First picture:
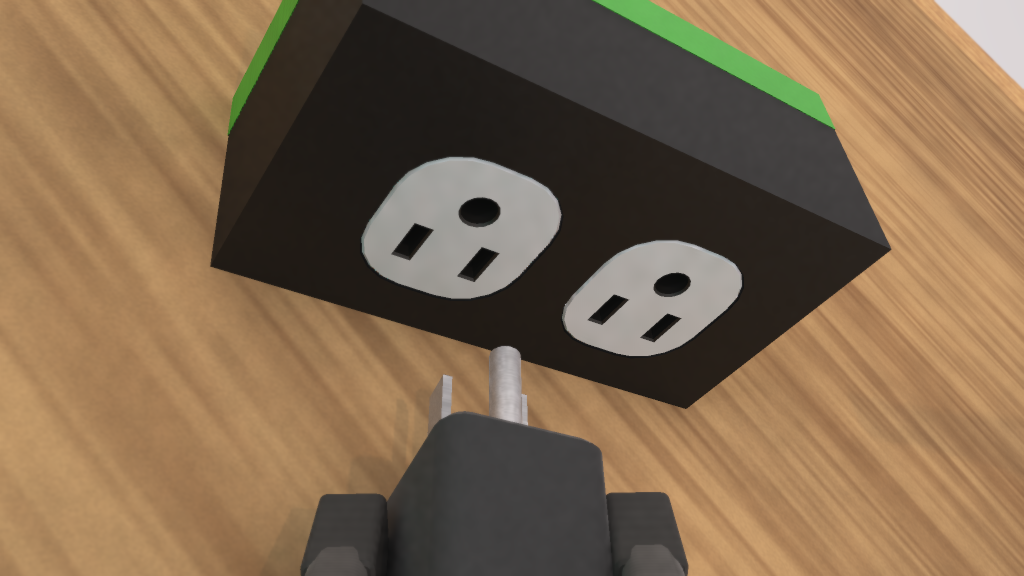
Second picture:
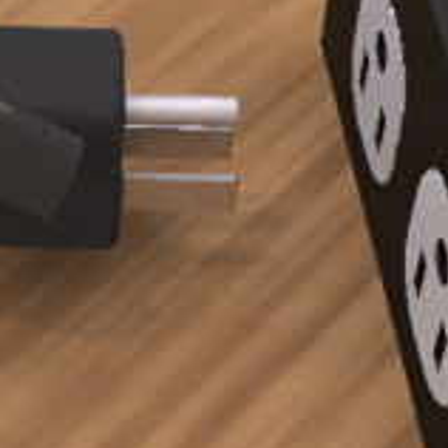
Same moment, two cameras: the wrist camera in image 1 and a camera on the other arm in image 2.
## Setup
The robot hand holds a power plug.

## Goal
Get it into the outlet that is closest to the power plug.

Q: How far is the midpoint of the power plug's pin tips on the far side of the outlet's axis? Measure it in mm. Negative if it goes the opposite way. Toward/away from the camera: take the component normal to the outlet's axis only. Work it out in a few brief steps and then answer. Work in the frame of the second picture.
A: The second picture: tip at (236, 142), outlet at (376, 78)
The first picture: tip at (490, 375), outlet at (461, 235)
Let g be the gap along the axis, d the offset away from the second picture's camera, and s the offset downward in the second picture
s ≈ 8.8 mm
In the second picture it looks 21.9 mm out along the axis: 0.97 g + 0.23 d = 21.9
In the first picture it looks 2.6 mm across the axis (right is positive): -0.97 d + 0.24 s = 2.6
Solving: g = 22.7 mm, d = -0.5 mm
So: -0.5
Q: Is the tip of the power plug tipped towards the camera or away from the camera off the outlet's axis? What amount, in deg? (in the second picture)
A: 4 degrees towards
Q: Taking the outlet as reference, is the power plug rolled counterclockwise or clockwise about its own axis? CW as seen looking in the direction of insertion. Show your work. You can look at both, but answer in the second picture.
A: Across its tip, its midline runs from (232, 182) to (240, 100)
Matched to the outlet, that would run from (232, 176) to (240, 106)
So it's rolled about 9° counterclockwise
So: Counterclockwise
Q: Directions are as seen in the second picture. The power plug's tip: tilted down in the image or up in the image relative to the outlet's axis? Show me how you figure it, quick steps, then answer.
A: Tip at (236, 142)
20 mm back along its center line: (107, 138)
If it were straight, that would be at (108, 149)
The difference has a component of 10.1 px up in the image
At about 6.46 px/mm, that's 10.1 / 6.46 = 1.6 mm
Its tail end leans asin(1.6 / 20) = 5° that way, so its tip points down in the image
So: Down
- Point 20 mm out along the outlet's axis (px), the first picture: (469, 331)
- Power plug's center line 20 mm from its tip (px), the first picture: (490, 487)
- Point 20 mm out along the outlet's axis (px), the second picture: (250, 84)
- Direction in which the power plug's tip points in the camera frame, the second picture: [1.00, 0.03, -0.01]
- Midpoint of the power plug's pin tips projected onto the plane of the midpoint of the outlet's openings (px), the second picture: (380, 134)
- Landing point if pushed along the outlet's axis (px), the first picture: (479, 267)
